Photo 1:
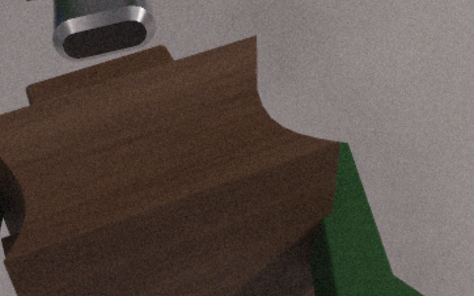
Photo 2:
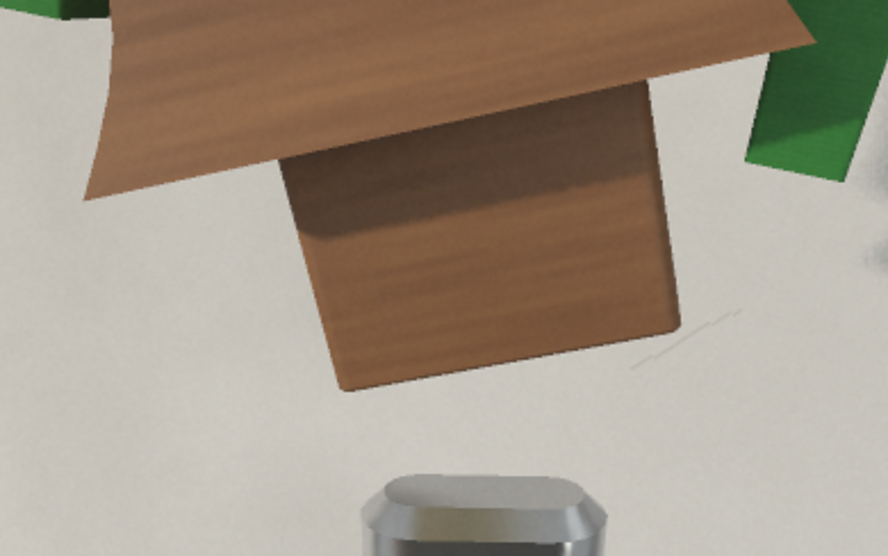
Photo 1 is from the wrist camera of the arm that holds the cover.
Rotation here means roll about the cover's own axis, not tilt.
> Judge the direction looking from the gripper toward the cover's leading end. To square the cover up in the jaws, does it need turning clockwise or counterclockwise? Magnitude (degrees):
7° clockwise
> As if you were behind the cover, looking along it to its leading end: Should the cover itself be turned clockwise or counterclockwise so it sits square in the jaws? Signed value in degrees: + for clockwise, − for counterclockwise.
7
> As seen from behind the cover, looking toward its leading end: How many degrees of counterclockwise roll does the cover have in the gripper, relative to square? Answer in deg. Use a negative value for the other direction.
7
